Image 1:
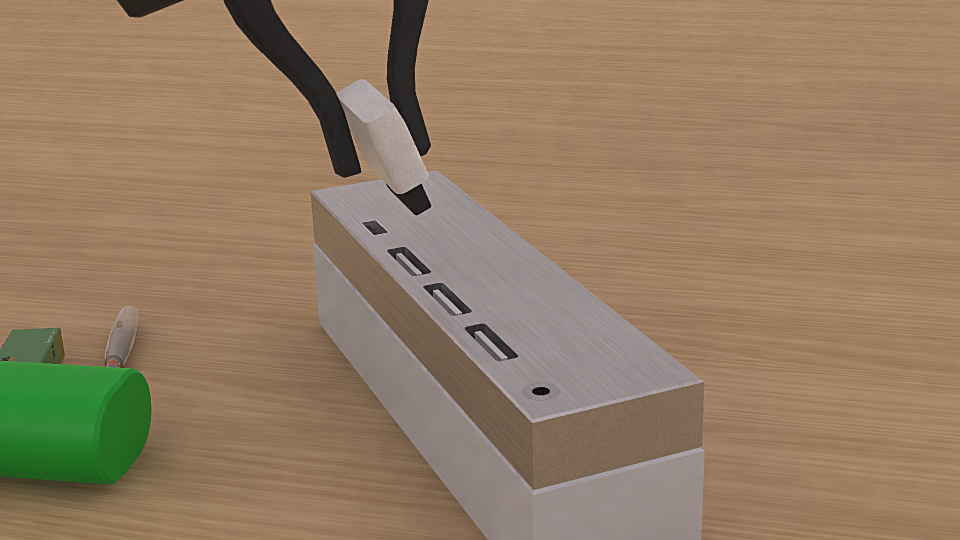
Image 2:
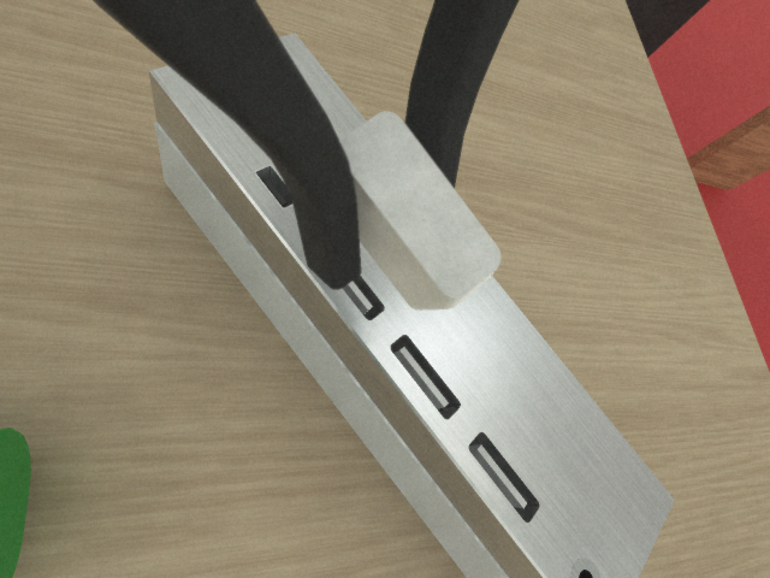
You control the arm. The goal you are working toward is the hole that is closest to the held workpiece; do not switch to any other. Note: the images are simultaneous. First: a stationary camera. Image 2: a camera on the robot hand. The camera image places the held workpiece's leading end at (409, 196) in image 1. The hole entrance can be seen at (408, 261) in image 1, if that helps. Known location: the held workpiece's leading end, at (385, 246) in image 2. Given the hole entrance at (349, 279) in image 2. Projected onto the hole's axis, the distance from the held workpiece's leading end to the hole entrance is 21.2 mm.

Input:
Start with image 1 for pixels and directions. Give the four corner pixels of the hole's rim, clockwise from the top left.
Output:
(385, 249), (405, 246), (432, 272), (412, 276)
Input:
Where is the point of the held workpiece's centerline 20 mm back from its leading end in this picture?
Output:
(384, 143)
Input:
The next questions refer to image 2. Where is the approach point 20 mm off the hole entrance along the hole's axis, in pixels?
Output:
(376, 244)
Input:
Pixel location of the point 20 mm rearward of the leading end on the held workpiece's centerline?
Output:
(401, 227)
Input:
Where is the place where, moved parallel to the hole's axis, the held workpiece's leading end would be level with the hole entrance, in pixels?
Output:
(355, 283)
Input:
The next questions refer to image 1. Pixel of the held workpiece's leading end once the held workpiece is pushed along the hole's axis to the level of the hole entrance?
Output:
(412, 262)
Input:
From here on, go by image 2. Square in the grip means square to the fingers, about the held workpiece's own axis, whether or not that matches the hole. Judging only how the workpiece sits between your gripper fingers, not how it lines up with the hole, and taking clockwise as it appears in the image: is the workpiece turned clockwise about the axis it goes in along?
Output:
No
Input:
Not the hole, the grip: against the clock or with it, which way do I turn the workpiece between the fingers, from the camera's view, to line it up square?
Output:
with
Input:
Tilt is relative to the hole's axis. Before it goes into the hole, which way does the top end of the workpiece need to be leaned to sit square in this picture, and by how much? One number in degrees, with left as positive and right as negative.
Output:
-12°
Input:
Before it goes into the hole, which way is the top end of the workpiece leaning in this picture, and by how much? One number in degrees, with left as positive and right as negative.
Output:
12°
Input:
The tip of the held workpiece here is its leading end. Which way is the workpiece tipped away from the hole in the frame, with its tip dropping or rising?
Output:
rising
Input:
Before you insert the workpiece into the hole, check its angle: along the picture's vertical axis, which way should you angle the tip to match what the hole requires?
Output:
Down
